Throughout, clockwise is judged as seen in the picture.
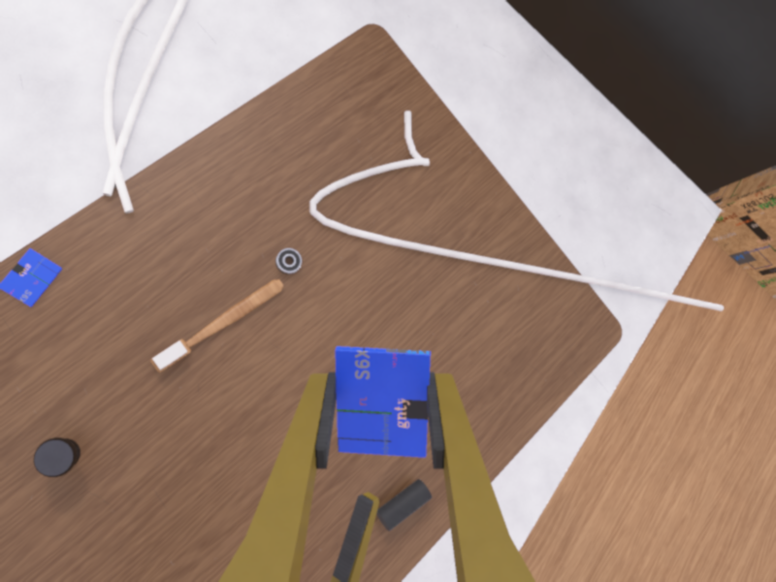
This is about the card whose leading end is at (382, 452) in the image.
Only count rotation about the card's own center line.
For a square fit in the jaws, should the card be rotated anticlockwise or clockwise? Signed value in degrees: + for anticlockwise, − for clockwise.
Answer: 5
